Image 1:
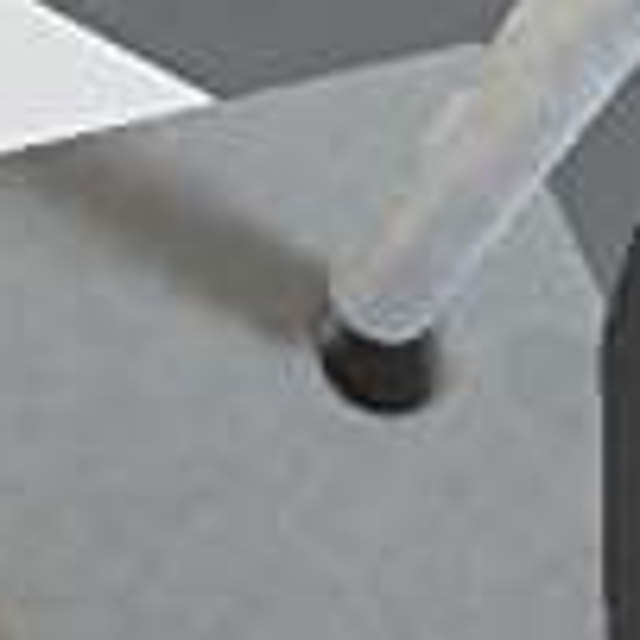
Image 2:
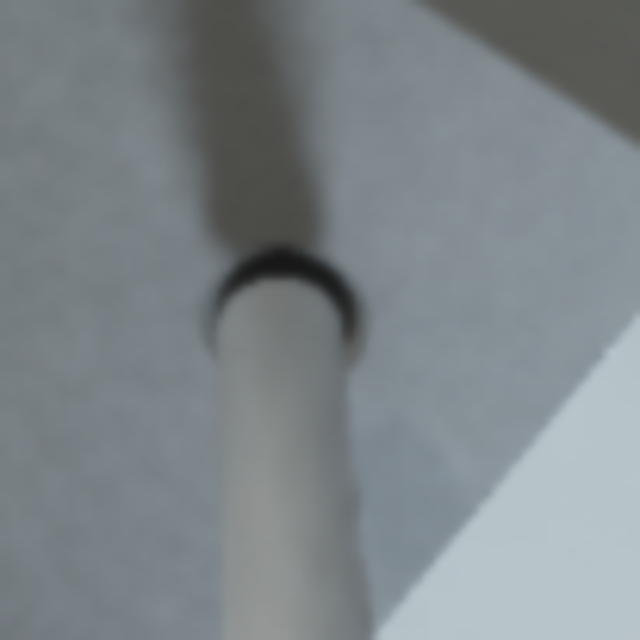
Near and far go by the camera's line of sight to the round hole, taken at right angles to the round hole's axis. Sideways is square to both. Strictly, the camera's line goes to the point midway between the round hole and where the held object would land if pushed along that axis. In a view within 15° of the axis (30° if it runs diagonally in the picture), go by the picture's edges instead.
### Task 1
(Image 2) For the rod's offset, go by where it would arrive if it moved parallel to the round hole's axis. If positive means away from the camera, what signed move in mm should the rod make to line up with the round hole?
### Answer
+2.2 mm

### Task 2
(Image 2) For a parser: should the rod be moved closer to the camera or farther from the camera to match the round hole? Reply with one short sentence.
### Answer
It should be moved farther from the camera.

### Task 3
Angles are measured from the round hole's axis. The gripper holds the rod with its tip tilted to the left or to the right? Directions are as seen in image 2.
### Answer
The tip is tilted to the left.

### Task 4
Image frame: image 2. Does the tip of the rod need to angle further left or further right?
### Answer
Further right
